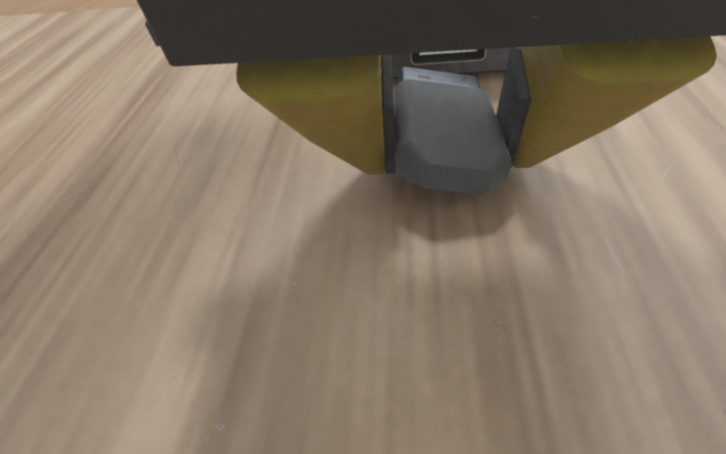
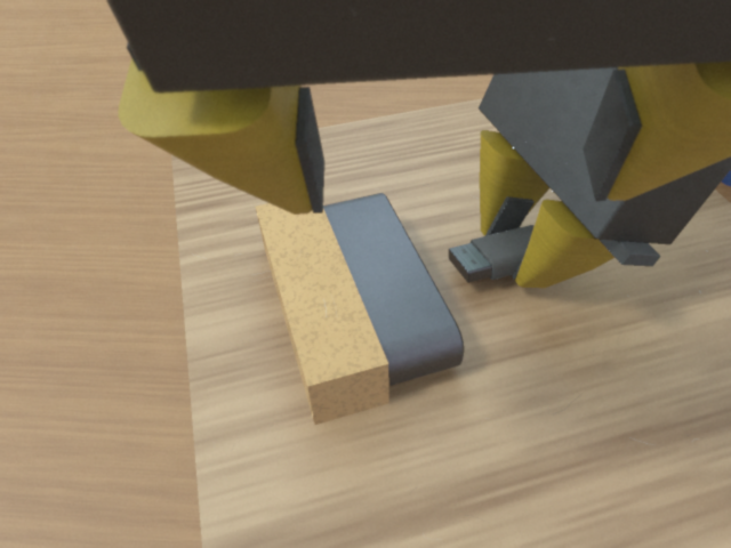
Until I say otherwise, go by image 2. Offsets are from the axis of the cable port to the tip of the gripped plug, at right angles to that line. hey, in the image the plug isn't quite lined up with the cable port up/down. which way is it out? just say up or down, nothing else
down
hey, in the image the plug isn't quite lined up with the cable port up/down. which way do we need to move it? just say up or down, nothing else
up
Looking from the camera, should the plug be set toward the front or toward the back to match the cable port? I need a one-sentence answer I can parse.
It should be set toward the back.
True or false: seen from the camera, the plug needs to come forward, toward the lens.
False
